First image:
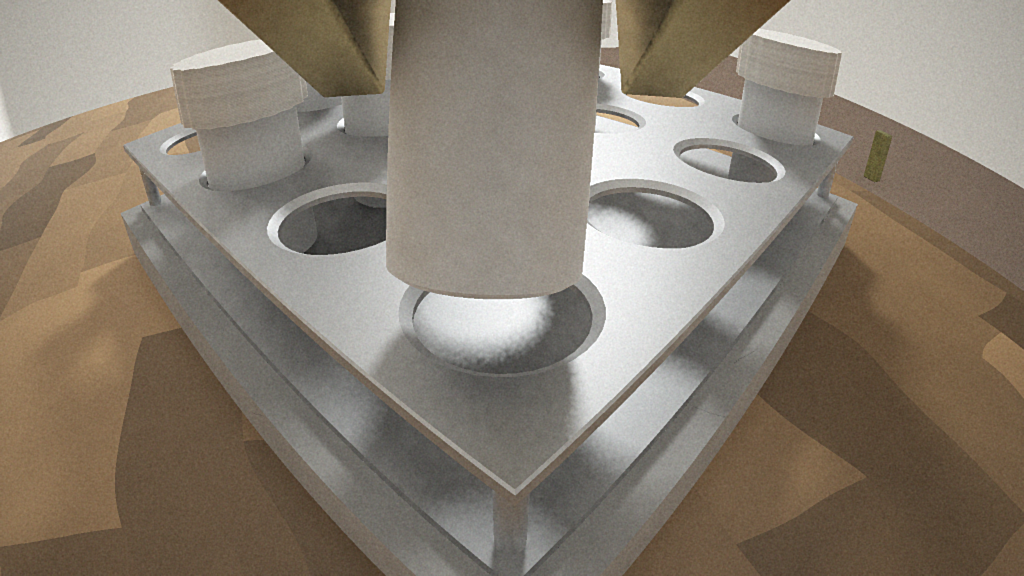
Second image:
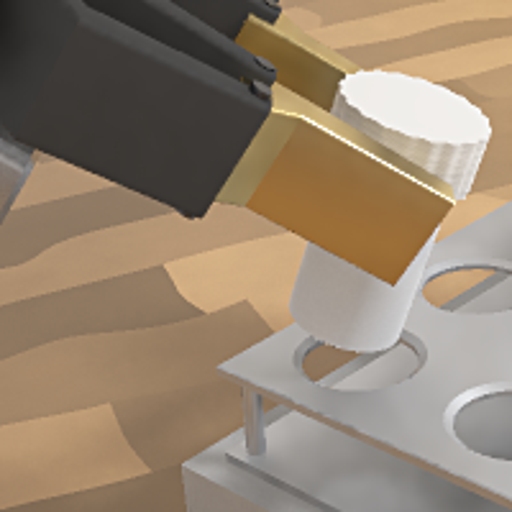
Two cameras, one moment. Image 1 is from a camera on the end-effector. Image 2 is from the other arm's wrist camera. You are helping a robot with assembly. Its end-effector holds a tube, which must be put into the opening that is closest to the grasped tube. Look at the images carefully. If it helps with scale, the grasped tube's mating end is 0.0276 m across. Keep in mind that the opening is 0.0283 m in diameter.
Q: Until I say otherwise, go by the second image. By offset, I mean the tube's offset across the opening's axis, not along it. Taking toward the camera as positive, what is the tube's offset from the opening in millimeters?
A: -2.5 mm
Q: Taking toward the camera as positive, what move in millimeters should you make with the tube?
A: 2.5 mm
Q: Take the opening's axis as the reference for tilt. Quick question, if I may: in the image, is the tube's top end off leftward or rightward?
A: It is off 18.7° rightward.
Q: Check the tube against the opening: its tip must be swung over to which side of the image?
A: Right
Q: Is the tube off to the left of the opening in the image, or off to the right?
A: It's off to the left.
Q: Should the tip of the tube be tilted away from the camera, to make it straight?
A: No
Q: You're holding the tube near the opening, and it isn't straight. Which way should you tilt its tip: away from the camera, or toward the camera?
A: toward
